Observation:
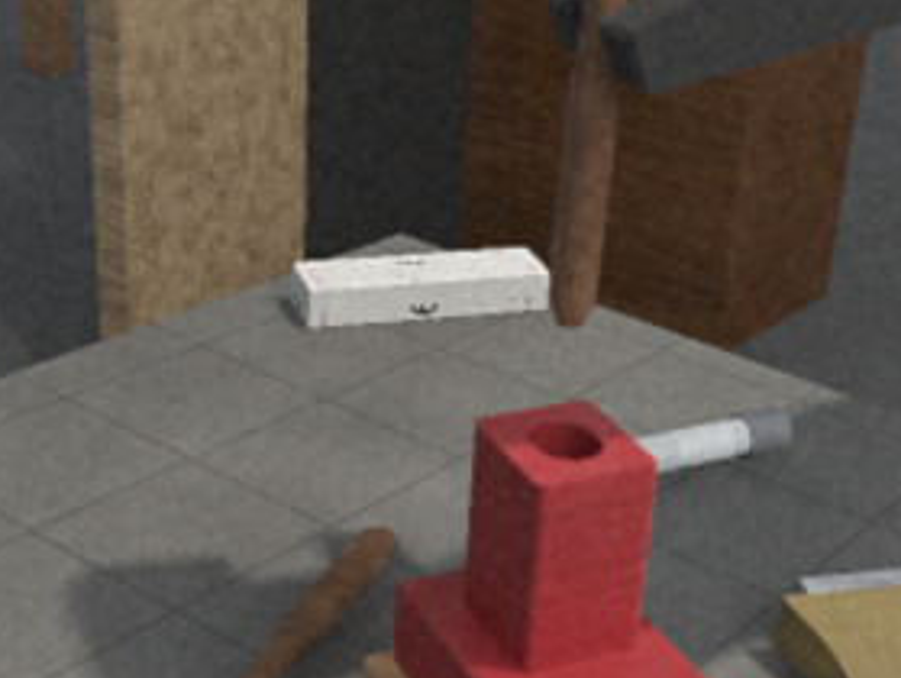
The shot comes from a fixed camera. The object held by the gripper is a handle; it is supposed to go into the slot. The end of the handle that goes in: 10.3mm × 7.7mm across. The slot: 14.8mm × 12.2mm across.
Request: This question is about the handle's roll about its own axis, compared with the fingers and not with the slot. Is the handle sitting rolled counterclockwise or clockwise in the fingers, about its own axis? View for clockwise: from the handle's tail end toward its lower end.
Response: clockwise

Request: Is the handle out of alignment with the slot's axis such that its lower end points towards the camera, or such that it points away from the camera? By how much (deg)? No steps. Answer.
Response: towards, 1°

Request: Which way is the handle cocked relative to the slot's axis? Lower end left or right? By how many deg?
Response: left, 1°

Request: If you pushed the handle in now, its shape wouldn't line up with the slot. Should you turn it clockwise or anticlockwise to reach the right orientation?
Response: Turn it anticlockwise.

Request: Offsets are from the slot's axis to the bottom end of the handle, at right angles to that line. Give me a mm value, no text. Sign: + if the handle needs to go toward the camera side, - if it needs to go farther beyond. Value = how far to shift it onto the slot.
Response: -2.3

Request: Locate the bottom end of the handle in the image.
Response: (568, 321)

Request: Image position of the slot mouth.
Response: (565, 440)

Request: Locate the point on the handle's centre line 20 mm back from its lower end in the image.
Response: (581, 207)

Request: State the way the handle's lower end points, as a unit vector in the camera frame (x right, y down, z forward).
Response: [-0.12, 0.89, 0.43]

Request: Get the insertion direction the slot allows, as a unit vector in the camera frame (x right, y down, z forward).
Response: [-0.09, 0.89, 0.44]

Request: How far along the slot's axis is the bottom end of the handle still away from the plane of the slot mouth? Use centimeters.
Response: 2.37 cm

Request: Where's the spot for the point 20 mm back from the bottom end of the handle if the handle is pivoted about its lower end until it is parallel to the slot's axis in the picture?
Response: (578, 207)

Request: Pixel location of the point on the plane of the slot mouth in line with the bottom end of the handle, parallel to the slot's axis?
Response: (557, 446)
